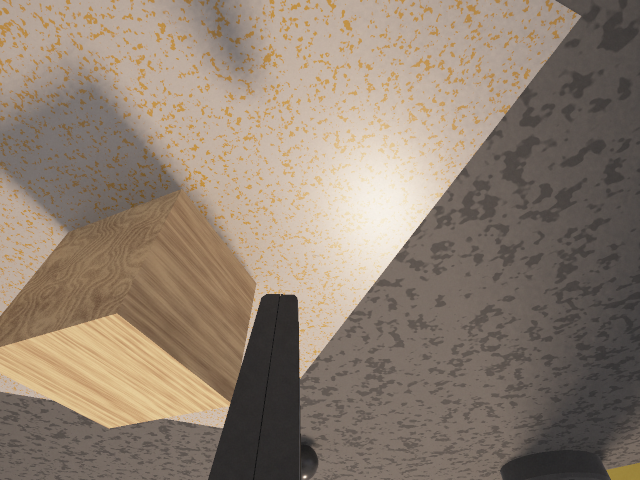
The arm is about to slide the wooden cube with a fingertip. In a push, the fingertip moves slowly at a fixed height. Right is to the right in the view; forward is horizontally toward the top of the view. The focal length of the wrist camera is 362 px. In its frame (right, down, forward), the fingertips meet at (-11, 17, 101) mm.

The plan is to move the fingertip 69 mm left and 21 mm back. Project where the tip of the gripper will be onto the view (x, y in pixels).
(69, 341)

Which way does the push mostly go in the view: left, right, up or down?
left

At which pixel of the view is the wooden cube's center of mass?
(144, 311)

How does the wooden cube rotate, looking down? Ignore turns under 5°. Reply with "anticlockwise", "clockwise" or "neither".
anticlockwise

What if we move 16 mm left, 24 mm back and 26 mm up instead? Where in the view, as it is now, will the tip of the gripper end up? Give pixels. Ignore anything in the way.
(218, 435)

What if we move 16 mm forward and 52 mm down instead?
(291, 157)

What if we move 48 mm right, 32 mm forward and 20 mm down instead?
(462, 161)

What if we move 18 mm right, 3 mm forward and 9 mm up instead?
(347, 323)

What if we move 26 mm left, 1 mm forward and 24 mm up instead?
(155, 381)

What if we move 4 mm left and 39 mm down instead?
(278, 214)

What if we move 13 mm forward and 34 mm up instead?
(259, 401)

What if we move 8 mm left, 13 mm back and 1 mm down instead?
(259, 326)
